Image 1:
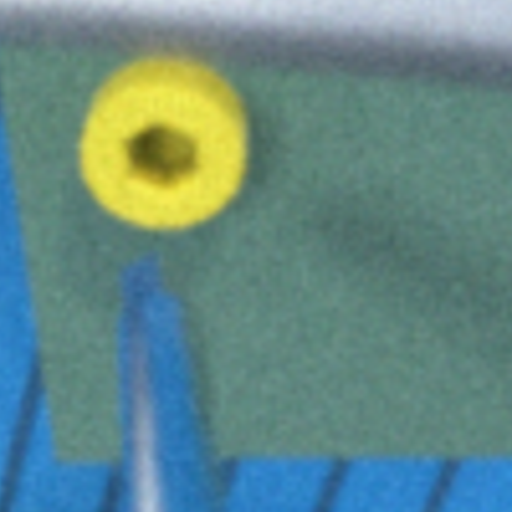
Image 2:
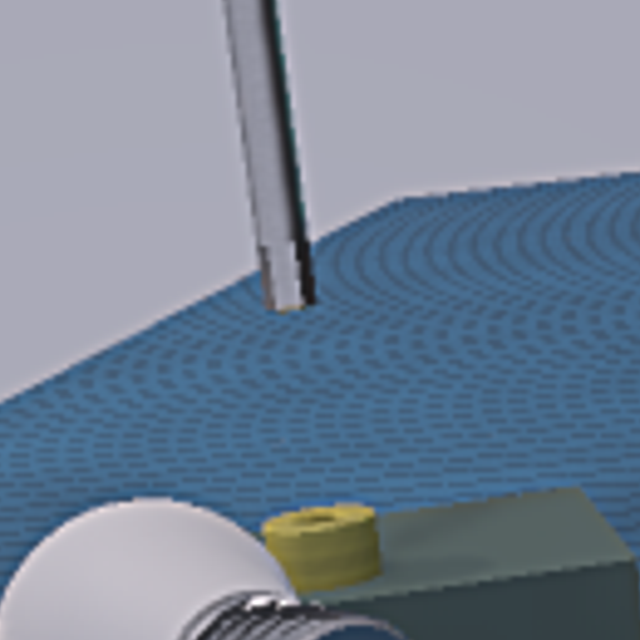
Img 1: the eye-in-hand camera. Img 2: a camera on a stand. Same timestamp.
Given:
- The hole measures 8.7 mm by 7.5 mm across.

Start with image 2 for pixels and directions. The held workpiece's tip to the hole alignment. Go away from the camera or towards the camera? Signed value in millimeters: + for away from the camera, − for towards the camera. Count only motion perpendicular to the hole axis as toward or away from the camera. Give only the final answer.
-1.7

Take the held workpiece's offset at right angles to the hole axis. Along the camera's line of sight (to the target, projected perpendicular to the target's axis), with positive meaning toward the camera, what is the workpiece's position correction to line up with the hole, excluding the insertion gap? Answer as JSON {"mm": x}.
{"mm": 1.7}

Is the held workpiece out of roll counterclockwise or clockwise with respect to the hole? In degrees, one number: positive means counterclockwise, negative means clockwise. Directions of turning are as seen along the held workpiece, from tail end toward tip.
-7

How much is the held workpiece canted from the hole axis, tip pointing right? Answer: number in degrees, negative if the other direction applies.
0

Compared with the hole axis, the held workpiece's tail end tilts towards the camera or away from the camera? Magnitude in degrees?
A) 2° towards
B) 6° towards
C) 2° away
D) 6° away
D
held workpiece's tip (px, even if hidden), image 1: (156, 285)
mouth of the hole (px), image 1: (161, 160)
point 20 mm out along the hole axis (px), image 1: (148, 236)
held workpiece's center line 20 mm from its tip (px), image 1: (165, 382)
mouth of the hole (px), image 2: (319, 517)
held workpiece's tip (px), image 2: (291, 310)
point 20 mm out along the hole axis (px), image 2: (302, 388)
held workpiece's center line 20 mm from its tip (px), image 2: (273, 176)
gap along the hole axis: 31.7 mm
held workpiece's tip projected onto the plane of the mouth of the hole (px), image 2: (318, 515)
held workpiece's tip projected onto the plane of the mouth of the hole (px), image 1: (177, 159)

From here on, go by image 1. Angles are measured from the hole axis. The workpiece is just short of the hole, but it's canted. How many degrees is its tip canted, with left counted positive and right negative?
+6°
